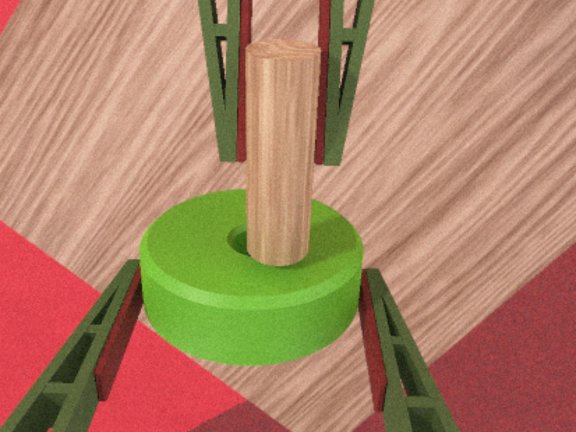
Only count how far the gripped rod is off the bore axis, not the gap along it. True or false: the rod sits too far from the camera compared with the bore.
False
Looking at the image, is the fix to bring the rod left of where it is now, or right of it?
The fix is to bring it left.
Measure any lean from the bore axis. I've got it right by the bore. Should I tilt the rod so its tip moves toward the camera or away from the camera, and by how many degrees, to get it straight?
Tip toward the camera, 5°
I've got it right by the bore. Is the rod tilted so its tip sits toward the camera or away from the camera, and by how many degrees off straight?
Tip away from the camera, 5°
